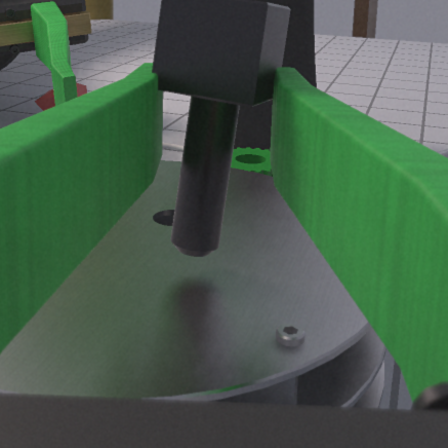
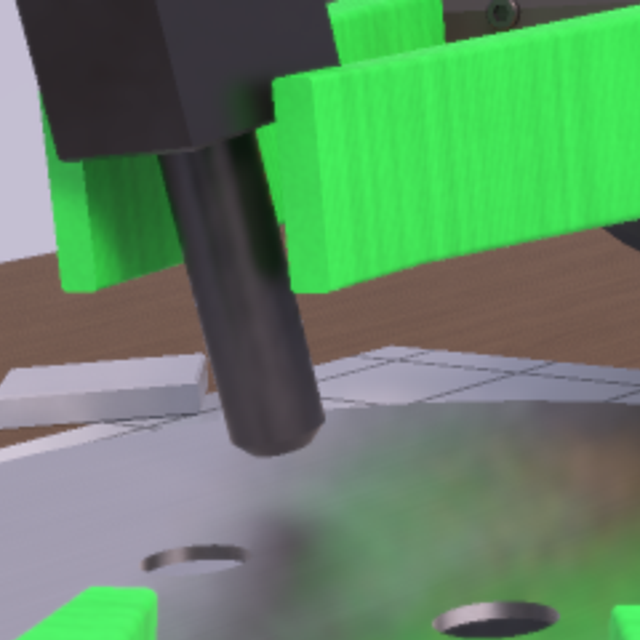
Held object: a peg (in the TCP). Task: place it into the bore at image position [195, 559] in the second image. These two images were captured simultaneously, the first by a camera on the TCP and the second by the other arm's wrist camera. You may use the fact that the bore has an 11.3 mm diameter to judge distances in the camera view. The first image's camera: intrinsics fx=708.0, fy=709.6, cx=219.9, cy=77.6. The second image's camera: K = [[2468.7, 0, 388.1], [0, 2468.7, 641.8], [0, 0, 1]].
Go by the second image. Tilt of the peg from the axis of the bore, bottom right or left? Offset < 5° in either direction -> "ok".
right
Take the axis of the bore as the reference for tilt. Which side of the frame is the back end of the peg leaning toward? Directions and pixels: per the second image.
Left
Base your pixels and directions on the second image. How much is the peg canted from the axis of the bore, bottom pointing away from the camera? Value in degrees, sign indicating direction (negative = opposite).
1.5
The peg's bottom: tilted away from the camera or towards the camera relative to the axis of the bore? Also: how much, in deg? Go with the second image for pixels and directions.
away, 1.5°
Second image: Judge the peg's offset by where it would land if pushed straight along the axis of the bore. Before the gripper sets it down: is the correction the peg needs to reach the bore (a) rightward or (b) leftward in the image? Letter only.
b
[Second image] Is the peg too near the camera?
No
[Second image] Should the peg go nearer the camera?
Yes
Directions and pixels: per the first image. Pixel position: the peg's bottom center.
[193, 251]
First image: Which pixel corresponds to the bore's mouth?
[174, 217]
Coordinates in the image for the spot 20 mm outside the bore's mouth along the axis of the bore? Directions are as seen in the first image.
[175, 144]
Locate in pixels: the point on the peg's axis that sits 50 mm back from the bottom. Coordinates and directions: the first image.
[226, 25]
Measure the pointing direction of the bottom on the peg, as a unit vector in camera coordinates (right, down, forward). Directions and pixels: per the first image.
[-0.14, 0.99, 0.10]
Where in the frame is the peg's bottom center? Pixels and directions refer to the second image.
[282, 446]
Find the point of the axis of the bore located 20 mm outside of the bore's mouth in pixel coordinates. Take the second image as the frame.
[174, 361]
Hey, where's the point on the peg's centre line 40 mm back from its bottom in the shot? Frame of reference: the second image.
[191, 85]
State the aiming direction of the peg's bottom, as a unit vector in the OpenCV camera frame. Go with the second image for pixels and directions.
[0.22, 0.92, 0.32]
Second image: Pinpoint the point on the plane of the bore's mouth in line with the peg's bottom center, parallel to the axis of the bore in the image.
[285, 486]
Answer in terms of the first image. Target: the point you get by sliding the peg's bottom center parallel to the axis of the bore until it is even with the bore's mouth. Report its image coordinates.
[193, 269]
